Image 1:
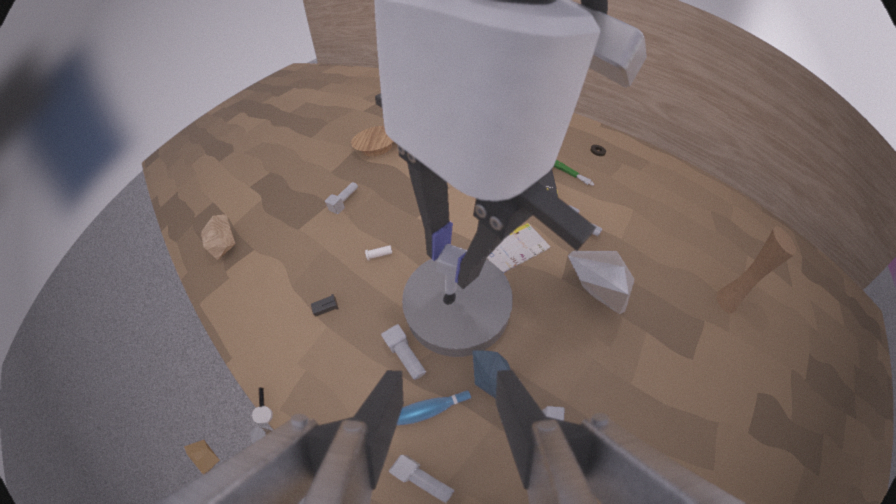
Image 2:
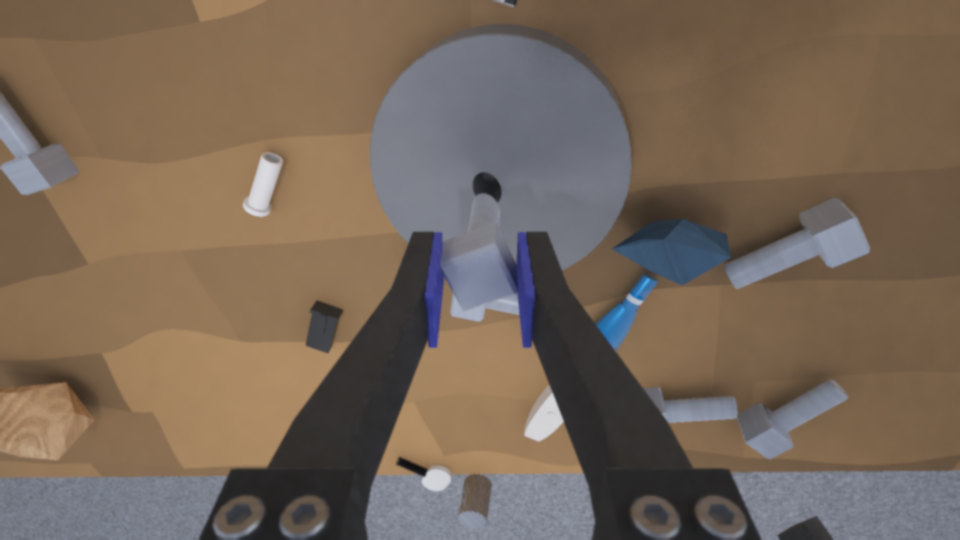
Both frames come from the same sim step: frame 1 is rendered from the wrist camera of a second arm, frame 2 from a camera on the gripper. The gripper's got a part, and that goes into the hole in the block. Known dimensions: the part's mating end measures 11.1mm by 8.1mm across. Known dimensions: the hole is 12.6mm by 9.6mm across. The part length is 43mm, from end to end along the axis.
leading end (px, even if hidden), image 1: (450, 288)
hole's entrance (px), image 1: (449, 297)
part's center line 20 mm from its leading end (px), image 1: (451, 274)
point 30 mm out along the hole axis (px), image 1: (447, 276)
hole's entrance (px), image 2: (487, 189)
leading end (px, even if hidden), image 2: (486, 208)
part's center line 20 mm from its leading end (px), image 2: (483, 237)
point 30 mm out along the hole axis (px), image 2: (474, 231)
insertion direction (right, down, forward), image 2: [0.14, -0.53, 0.83]
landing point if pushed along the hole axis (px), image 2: (492, 188)
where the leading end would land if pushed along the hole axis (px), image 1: (451, 299)
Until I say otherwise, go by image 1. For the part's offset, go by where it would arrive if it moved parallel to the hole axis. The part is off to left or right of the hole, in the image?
Right
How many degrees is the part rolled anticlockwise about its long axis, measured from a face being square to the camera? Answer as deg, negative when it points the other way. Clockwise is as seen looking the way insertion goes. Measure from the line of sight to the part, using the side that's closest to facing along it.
-19
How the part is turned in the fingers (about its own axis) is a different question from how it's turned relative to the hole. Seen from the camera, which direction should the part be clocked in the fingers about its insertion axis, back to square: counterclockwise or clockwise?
clockwise
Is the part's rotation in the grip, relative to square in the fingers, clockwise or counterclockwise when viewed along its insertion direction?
Counterclockwise
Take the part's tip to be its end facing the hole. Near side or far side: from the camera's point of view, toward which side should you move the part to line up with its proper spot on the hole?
Far side
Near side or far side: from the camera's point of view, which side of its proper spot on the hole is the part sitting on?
Near side
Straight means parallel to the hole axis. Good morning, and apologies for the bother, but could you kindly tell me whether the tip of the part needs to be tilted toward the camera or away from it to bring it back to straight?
Toward
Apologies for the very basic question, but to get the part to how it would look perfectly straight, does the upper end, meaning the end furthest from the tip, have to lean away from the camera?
Yes
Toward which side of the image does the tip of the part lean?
Left
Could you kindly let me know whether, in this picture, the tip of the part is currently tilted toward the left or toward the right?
The tip is tilted toward the left.
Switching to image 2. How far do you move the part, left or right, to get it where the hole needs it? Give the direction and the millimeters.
2 mm left
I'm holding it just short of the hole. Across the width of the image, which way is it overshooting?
To the right.
